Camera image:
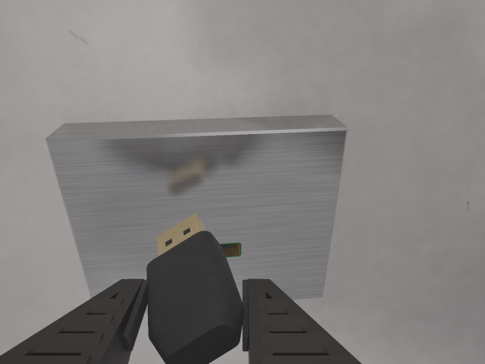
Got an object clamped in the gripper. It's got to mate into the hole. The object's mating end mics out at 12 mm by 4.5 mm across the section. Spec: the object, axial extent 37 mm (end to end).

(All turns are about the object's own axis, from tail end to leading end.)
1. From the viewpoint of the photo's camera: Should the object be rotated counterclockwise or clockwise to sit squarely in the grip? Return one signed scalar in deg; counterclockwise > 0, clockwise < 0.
-28
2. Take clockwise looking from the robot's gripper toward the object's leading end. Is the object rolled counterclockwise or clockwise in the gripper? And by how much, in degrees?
counterclockwise, 28 degrees
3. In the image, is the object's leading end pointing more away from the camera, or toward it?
away
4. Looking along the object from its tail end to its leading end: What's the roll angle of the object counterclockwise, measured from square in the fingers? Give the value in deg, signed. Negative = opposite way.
+28
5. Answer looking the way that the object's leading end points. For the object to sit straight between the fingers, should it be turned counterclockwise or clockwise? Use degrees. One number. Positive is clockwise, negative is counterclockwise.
+28
